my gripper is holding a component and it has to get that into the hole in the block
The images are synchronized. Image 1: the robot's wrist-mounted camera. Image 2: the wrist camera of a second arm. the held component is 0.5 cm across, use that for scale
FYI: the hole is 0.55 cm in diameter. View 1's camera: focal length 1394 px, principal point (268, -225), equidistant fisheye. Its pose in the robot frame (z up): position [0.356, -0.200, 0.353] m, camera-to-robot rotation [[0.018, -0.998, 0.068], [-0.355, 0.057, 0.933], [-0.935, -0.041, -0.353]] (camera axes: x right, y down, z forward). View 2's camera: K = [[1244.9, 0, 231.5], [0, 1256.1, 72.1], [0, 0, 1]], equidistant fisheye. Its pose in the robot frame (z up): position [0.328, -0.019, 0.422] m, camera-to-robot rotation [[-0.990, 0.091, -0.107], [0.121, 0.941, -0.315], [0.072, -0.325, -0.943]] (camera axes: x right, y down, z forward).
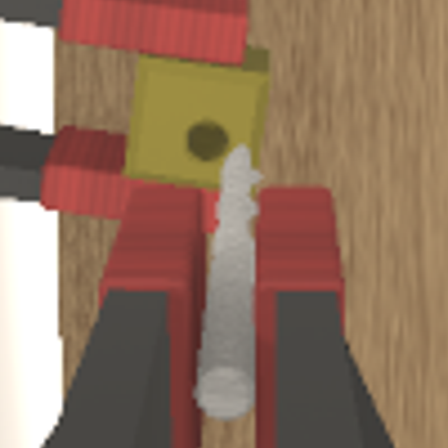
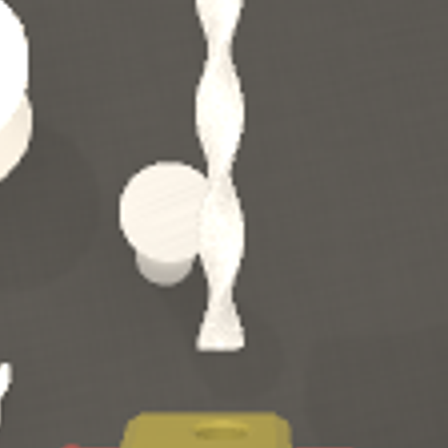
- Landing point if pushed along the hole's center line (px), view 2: (221, 415)
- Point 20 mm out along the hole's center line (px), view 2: (220, 237)
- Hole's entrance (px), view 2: (221, 430)
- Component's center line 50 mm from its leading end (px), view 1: (231, 312)
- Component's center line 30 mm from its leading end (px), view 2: (219, 57)

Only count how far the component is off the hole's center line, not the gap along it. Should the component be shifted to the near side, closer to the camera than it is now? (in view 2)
Yes

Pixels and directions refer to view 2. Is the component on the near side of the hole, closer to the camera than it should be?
No
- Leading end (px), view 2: (220, 346)
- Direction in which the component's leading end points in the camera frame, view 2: [0.00, 1.00, 0.03]
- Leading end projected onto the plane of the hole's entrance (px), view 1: (243, 147)
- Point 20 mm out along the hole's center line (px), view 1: (199, 187)

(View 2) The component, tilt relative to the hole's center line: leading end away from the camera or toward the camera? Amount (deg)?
0°
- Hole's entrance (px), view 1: (207, 142)
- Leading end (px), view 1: (242, 163)
